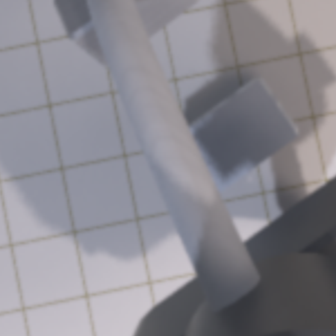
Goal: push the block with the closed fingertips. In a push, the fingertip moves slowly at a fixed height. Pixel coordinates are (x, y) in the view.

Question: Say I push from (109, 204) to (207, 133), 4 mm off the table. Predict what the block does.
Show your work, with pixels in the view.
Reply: In the view, it goes mostly right.
The center of mass is at (237, 133).
The push's line passes above the center of mass.
Pushing right, above the center of mass, turns it clockwise.
Answer: It slides, and turns clockwise by about 15° (seen from above).
